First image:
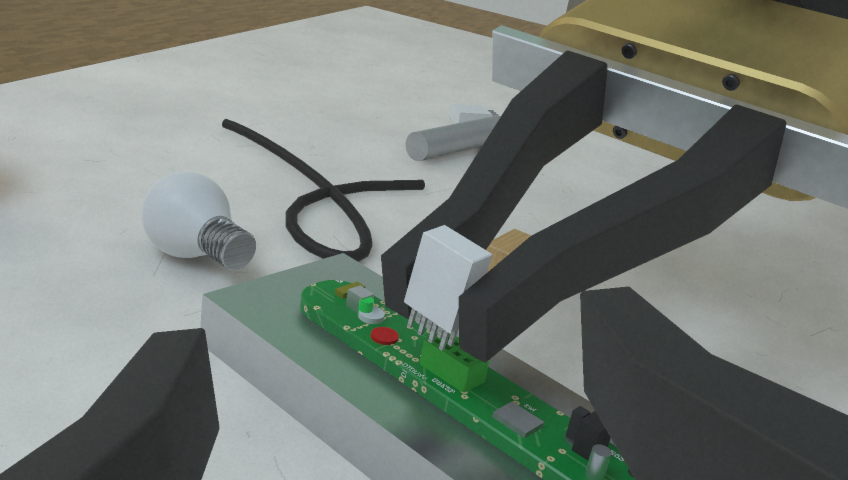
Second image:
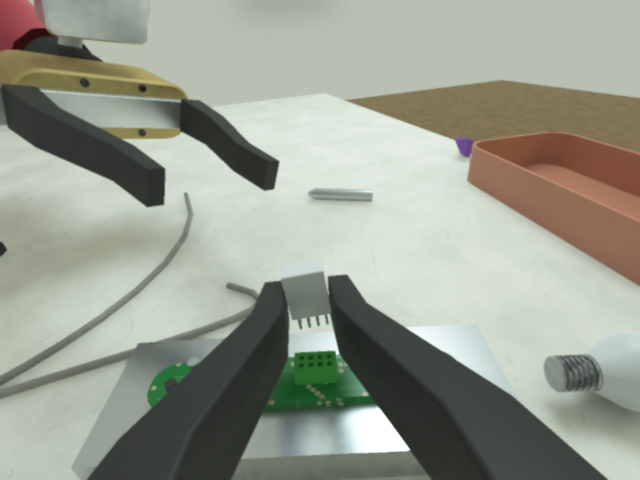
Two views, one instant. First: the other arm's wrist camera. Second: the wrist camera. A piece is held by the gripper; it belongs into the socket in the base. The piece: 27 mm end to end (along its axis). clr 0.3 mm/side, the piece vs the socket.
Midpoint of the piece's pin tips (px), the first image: (430,335)
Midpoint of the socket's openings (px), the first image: (456,348)
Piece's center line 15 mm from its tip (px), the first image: (445,284)
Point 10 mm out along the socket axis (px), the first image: (463,314)
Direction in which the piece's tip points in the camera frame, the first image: [-0.24, 0.85, 0.46]
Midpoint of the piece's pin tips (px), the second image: (314,322)
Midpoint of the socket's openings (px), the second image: (315,360)
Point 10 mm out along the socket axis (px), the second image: (313,341)
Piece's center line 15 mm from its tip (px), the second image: (307,293)
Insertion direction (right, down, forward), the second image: [0.06, 0.85, 0.53]
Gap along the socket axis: 7.8 mm
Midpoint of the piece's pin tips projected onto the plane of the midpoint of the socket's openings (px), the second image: (315,336)
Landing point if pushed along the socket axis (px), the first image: (424,361)
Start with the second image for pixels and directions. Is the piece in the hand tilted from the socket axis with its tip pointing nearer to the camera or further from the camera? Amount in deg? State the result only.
0.3° further
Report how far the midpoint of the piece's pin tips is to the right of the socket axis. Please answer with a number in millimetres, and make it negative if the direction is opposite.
0.8
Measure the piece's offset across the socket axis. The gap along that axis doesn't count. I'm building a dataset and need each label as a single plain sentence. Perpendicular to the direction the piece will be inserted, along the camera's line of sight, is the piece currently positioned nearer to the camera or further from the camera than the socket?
It is positioned further from the camera.
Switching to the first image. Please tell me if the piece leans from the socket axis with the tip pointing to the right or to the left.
Left
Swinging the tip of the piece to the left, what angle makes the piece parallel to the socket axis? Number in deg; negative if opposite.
-5.0
